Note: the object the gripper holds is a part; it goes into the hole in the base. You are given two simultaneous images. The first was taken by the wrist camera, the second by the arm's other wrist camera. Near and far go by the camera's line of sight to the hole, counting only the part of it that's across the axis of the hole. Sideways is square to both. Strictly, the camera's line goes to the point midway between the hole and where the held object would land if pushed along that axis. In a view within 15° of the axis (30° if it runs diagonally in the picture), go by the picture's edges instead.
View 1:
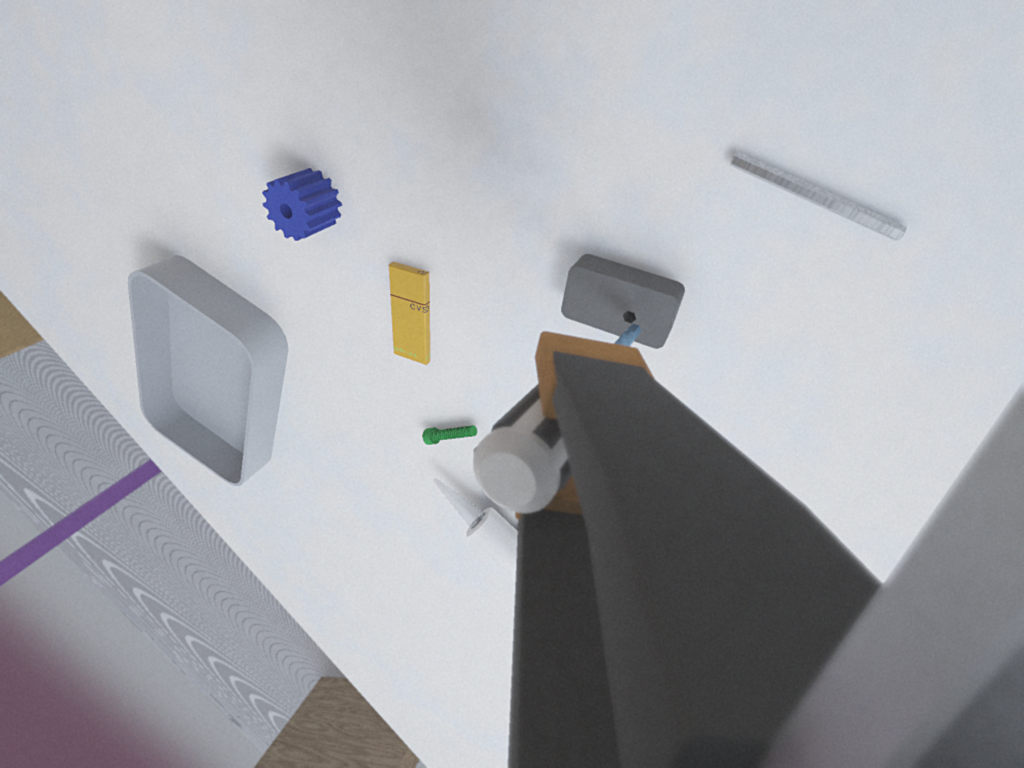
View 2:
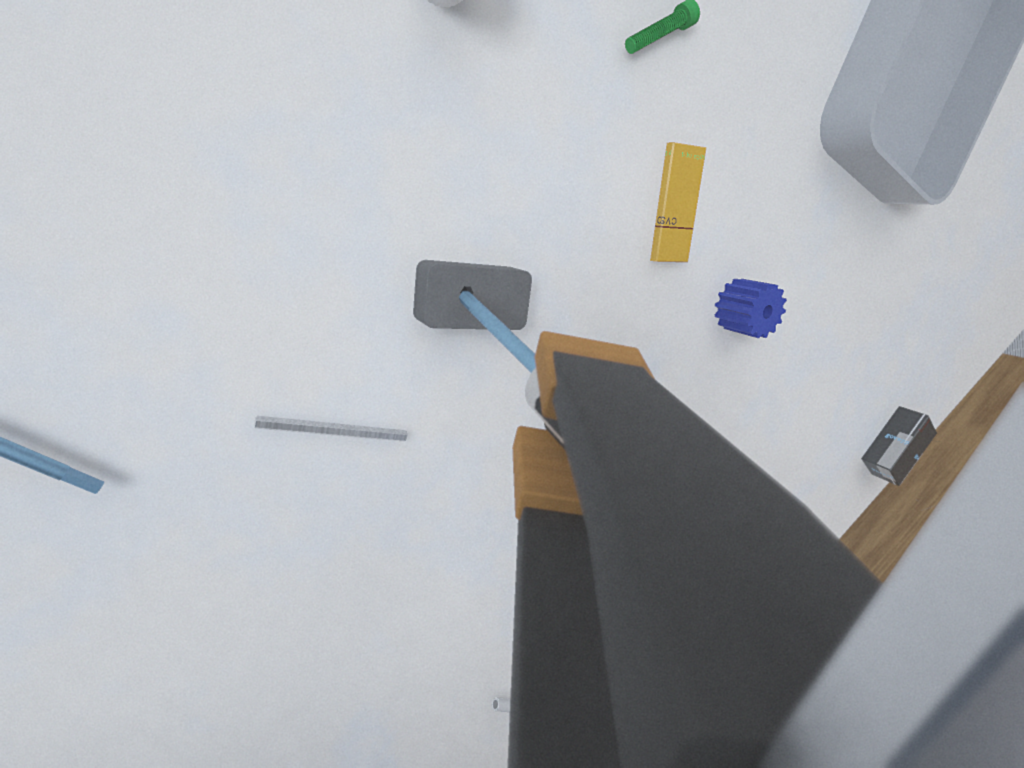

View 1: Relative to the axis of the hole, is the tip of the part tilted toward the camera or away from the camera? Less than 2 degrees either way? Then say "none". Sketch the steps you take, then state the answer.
If it were straight, the part would be seen about 30° from end-on
It's seen about 19° from end-on
Its tail end leans 30 - 19 = 11° toward the camera, so its tip points away from the camera
Answer: Away
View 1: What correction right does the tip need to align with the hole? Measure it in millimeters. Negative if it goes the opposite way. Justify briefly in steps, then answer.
Tip at (635, 329), hole at (629, 317)
Gap along the axis ≈ 8.0 mm
Pushed straight in, it lands at (640, 320)
Its miss has a component of 11.0 px right
Scale that way ≈ 2.73 px/mm
Offset = 11.0 / 2.73 = 4.0 mm
Answer: -4.0
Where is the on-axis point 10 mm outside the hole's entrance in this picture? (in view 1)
(622, 329)
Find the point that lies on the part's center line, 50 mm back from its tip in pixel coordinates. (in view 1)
(596, 374)
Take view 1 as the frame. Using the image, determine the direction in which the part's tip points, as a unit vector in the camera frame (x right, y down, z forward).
[0.40, -0.34, 0.85]
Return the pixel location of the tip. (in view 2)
(464, 296)
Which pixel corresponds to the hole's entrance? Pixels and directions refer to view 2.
(466, 292)
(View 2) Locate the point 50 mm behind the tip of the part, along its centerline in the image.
(532, 362)
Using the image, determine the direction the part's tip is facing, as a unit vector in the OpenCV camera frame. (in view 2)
[-0.44, -0.48, 0.75]
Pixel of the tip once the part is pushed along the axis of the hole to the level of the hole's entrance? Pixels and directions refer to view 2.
(456, 293)
